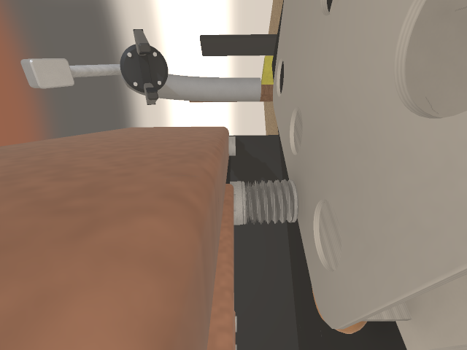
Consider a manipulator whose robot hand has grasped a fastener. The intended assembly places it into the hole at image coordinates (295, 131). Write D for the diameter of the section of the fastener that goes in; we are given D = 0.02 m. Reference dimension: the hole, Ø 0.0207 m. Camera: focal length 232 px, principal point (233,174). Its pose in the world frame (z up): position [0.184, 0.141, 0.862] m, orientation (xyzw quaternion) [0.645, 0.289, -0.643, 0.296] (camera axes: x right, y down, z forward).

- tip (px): (293,200)
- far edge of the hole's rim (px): (289,134)
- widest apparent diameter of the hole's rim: 48 px
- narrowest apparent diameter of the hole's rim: 13 px
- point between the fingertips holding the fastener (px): (207,193)
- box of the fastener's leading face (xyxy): [288, 180, 298, 221]
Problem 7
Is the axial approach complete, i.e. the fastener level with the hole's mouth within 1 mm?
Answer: yes
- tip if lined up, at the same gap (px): (294,131)
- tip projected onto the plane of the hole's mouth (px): (294,200)
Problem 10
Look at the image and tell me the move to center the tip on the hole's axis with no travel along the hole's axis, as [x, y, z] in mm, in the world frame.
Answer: [-20.9, 22.6, 0.0]
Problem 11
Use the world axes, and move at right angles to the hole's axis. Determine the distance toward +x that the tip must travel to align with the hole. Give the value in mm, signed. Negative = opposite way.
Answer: -21
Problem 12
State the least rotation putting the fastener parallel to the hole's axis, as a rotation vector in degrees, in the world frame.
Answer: [-2, -1, 0]
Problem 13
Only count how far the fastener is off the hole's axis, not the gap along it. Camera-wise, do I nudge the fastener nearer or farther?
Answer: nearer
